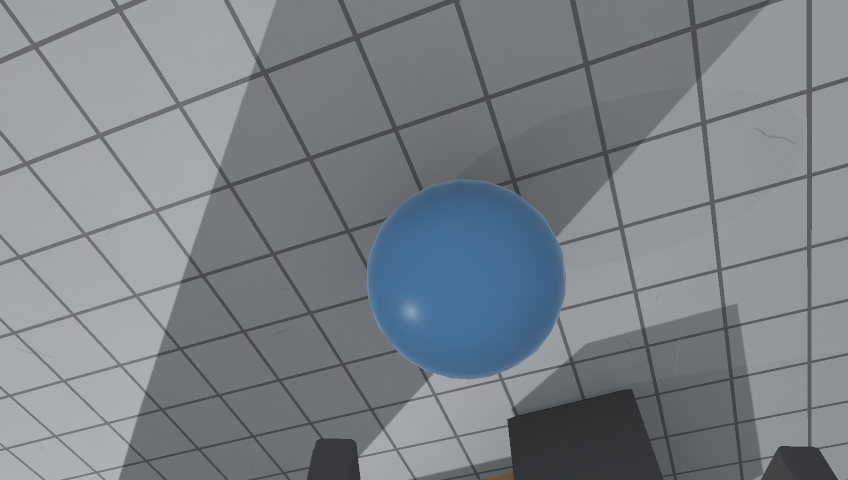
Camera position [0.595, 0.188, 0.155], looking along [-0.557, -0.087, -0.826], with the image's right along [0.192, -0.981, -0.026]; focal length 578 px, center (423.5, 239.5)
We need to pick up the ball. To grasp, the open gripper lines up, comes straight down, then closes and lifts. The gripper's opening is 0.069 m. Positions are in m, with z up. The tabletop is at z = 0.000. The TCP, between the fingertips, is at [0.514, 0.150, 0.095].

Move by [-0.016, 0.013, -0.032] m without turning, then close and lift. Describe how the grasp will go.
The fingers miss it, and close on air.

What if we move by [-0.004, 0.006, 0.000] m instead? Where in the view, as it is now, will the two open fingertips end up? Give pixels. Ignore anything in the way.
[320, 467] and [719, 475]

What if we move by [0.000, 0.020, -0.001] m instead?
[245, 440] and [654, 447]

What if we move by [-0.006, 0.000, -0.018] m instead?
[365, 398] and [708, 403]

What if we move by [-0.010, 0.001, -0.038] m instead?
[367, 345] and [663, 348]
